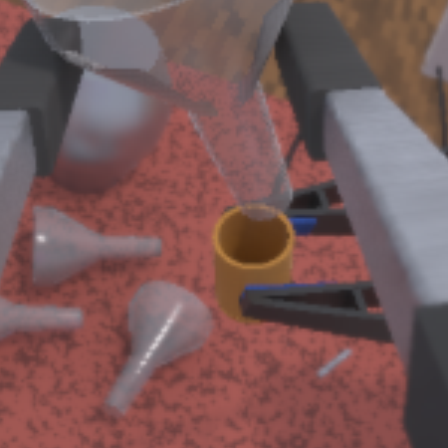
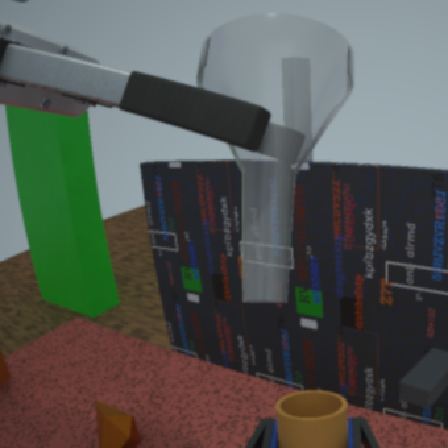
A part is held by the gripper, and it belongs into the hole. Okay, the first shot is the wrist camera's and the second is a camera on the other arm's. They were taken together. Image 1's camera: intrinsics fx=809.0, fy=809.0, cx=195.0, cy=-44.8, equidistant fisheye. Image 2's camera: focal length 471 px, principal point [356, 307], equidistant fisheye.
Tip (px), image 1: [265, 197]
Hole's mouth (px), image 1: [253, 235]
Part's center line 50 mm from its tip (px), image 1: [193, 25]
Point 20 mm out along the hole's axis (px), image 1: [254, 185]
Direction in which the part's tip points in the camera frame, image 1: [0.30, 0.78, 0.56]
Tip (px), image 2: [265, 302]
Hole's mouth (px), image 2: [311, 404]
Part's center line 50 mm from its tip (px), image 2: [272, 124]
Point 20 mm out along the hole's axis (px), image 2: [308, 335]
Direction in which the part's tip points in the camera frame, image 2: [-0.01, 1.00, -0.04]
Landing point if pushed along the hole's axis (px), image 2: [272, 404]
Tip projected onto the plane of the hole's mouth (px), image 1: [263, 272]
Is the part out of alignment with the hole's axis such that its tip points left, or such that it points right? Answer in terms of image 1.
Right
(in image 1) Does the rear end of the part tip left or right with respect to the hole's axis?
Left
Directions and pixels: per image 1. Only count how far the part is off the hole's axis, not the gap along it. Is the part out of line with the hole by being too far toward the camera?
Yes
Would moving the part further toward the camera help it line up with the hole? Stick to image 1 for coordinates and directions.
No
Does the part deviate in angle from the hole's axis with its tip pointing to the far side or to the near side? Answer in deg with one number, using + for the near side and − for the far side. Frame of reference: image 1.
-2
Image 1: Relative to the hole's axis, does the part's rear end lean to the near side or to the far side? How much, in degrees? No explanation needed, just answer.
Near side, 2°
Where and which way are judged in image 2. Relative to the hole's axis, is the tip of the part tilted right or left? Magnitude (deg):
Left, 3°
